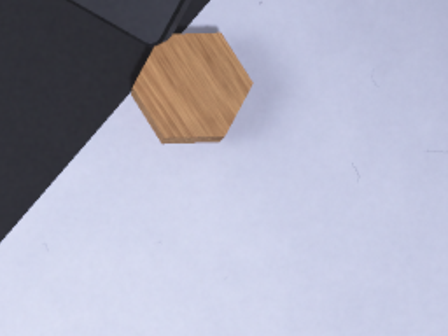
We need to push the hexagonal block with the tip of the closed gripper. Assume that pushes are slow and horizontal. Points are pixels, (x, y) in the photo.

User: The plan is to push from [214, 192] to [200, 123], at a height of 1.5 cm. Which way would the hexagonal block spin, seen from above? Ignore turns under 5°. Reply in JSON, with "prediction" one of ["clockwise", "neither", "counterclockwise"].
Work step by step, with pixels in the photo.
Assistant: In the photo, it goes mostly up.
The center of mass is at [190, 89].
The push's line passes through the center of mass.
Pushing up, through the center of mass, slides it with almost no turn.
Answer: {"prediction": "neither"}
